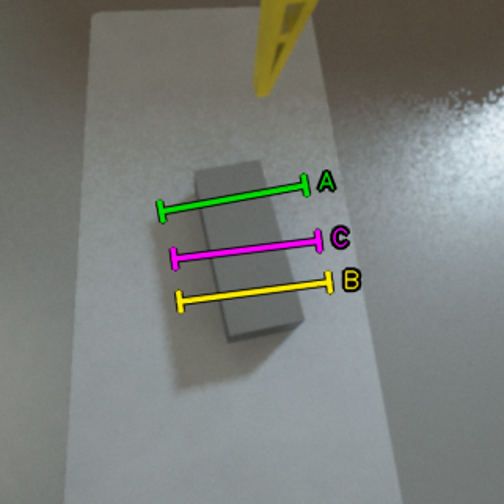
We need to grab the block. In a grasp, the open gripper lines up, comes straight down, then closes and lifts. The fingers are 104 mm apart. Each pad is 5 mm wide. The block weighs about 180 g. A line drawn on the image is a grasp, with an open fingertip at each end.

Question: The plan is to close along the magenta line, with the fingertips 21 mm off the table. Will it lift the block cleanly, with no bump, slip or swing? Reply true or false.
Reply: true
